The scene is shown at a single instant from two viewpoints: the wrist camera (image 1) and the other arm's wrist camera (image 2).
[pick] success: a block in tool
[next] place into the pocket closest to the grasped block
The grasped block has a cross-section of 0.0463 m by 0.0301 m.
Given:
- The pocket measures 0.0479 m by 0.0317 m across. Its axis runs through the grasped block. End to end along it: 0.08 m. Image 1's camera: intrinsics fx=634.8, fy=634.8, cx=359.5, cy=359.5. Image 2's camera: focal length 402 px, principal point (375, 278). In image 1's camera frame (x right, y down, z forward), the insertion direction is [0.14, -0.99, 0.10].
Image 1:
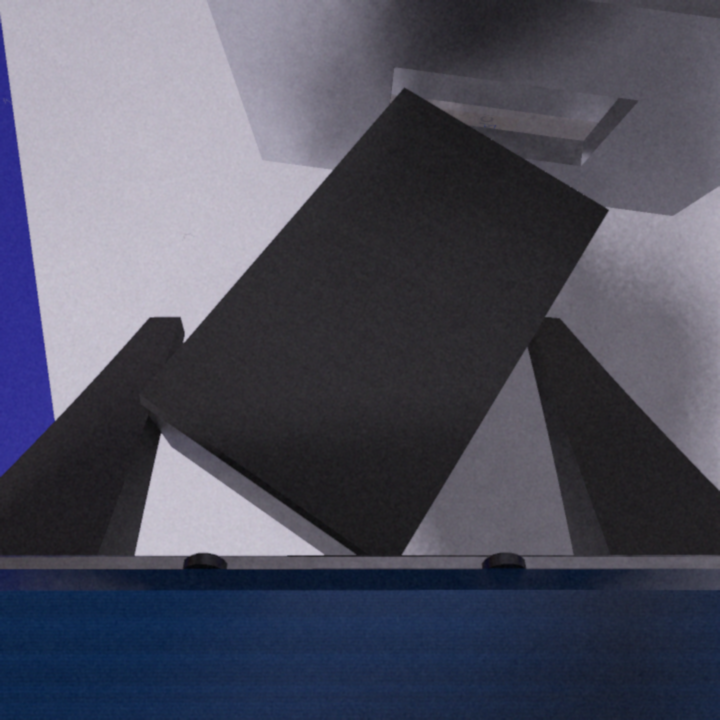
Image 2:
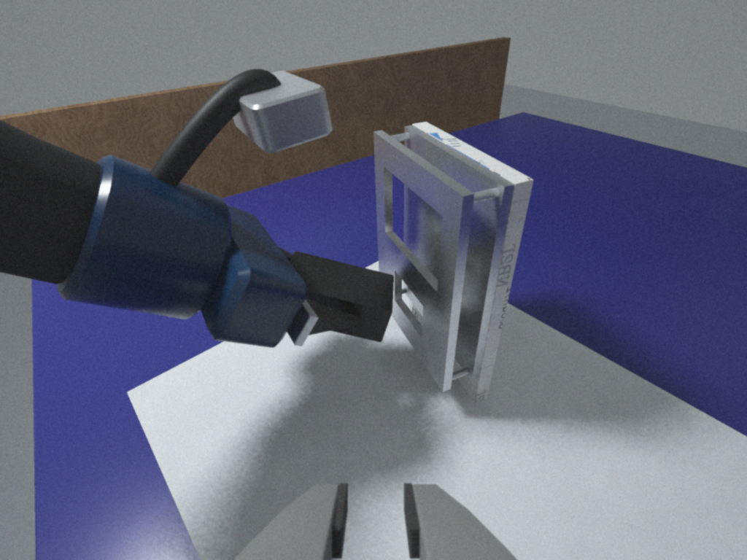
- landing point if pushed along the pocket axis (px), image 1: (492, 121)
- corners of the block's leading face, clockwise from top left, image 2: (393, 276), (392, 312), (382, 340), (384, 304)
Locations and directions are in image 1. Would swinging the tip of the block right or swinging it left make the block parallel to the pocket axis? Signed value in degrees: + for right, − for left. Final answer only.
-22.7
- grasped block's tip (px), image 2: (388, 307)
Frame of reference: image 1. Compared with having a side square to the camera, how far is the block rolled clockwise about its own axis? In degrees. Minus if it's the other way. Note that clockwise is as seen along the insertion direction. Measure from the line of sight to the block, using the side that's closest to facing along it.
-6.4
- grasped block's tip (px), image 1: (484, 191)
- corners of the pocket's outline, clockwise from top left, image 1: (393, 67), (639, 100), (580, 166), (385, 139)
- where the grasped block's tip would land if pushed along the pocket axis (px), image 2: (407, 302)
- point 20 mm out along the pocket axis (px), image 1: (487, 210)
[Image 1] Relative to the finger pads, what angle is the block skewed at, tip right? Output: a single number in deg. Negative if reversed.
33.2
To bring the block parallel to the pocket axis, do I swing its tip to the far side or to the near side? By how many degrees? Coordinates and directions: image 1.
22.0° to the near side
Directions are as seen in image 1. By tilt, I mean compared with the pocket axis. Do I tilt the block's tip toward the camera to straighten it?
Yes.
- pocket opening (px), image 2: (407, 303)
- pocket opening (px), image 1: (497, 122)
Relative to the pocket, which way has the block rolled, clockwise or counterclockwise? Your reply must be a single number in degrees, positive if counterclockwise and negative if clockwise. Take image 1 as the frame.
-0.2
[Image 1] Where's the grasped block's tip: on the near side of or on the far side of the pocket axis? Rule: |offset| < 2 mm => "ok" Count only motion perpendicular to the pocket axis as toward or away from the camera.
ok
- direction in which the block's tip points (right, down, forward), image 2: [0.97, 0.24, 0.09]
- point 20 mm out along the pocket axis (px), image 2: (383, 310)
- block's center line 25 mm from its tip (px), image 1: (425, 273)
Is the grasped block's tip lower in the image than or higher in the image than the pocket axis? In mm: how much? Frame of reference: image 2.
1.0 mm higher
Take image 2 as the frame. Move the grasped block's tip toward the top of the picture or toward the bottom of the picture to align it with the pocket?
down
